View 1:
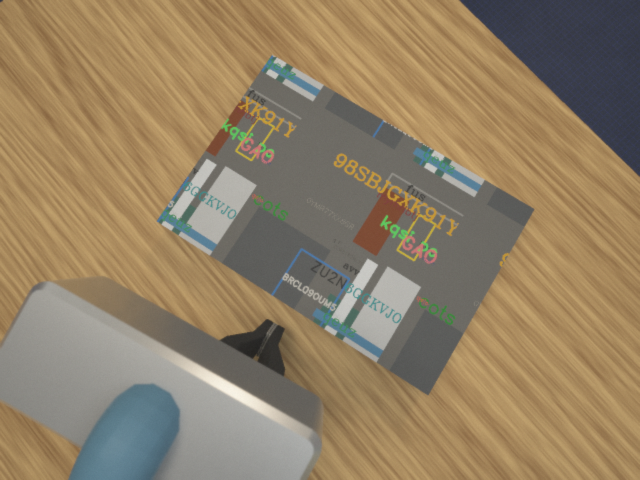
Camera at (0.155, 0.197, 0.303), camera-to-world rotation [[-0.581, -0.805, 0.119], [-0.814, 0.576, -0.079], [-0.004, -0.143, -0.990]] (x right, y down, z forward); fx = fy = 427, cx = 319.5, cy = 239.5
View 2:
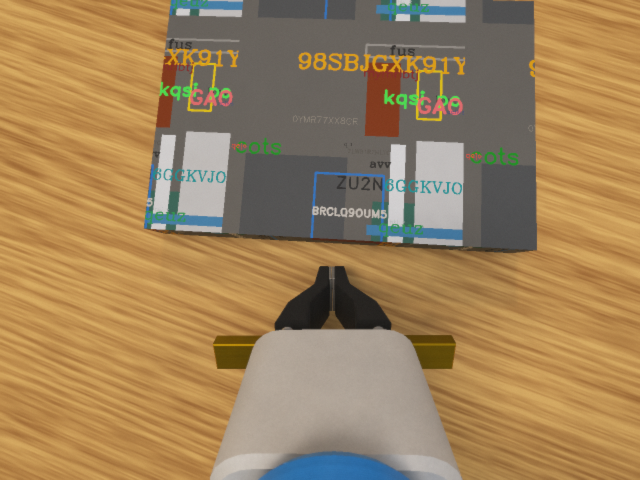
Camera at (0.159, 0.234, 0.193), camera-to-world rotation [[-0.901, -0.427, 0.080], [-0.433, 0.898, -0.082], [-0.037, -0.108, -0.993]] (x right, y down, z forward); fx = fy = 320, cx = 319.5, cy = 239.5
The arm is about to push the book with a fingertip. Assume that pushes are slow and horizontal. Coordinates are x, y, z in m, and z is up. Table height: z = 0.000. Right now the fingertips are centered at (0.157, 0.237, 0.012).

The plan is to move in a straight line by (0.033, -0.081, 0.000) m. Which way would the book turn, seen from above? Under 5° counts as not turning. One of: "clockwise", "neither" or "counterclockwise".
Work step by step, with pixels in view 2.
The push goes from (331, 282) to (339, 132).
In view 2, it goes mostly up.
The center of mass is at (341, 122).
The push's line passes through the center of mass.
Pushing up, through the center of mass, slides it with almost no turn.
Answer: neither

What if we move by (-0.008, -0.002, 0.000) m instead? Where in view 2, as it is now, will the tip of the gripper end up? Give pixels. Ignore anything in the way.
(346, 284)
